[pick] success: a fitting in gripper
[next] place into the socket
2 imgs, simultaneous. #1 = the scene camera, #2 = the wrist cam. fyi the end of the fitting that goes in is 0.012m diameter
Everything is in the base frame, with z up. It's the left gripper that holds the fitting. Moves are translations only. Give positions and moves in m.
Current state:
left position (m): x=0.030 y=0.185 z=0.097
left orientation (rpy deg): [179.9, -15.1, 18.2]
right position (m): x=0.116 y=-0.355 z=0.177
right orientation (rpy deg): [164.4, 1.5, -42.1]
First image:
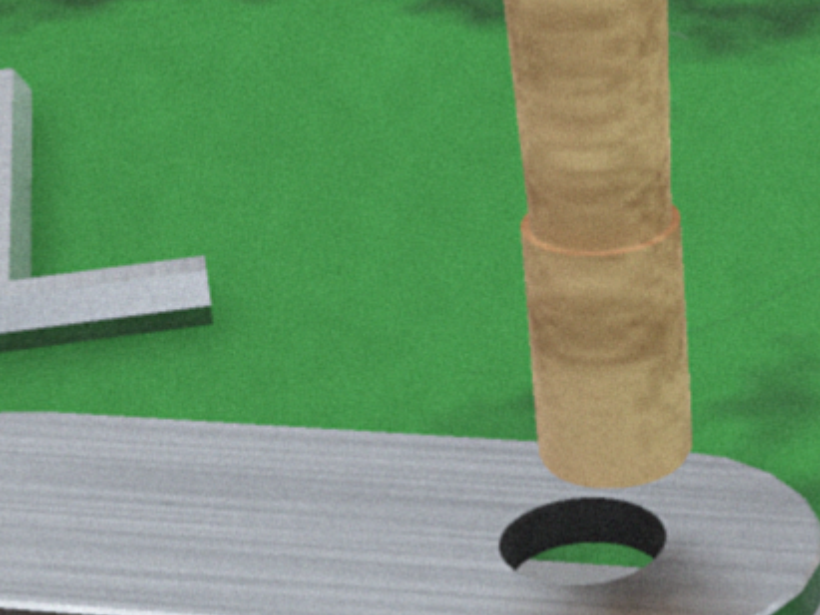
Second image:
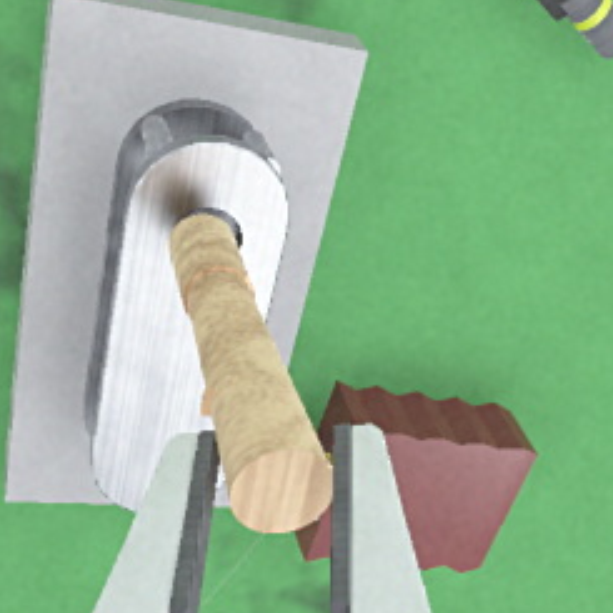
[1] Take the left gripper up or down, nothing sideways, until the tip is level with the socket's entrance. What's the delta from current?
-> x=0.000 y=0.000 z=-0.007

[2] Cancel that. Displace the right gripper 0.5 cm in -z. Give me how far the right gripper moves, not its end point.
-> x=0.000 y=0.000 z=-0.005
